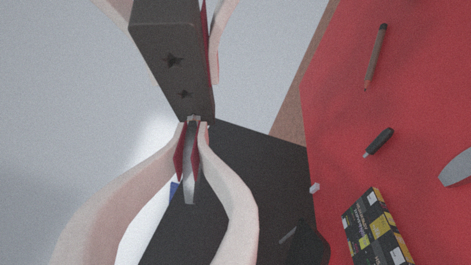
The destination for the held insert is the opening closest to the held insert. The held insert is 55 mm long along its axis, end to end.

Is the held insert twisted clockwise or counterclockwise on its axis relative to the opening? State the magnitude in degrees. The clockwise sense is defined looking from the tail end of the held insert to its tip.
Can't tell exactly from this view: probably between 22 deg clockwise and 13 deg counterclockwise. A closer look or another angle would help.
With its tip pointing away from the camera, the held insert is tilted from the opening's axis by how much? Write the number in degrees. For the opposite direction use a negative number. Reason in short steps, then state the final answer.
If it were straight, the held insert would be seen about 64° from end-on
It's seen about 64° from end-on
Its tail end leans 64 - 64 = 0°
Answer: 0
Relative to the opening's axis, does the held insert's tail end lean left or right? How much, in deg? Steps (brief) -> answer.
Tip at (194, 116)
50 mm back along its center line: (191, 194)
If it were straight, that would be at (191, 194)
The difference has a component of 0.0 px right
At about 1.77 px/mm, that's 0.0 / 1.77 = 0.0 mm
Its tail end leans asin(0.0 / 50) = 0° that way
Answer: 0 deg
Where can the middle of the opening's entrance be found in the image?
(194, 116)
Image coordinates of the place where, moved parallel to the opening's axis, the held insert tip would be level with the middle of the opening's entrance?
(194, 116)
